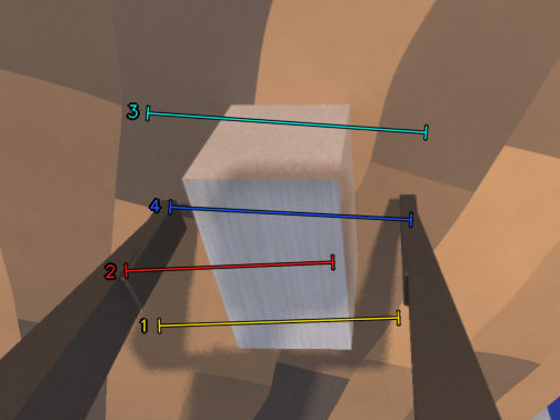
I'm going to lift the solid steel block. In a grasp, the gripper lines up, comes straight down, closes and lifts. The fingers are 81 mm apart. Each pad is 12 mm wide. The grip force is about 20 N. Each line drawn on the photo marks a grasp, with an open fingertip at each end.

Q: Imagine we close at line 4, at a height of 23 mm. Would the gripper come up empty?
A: No
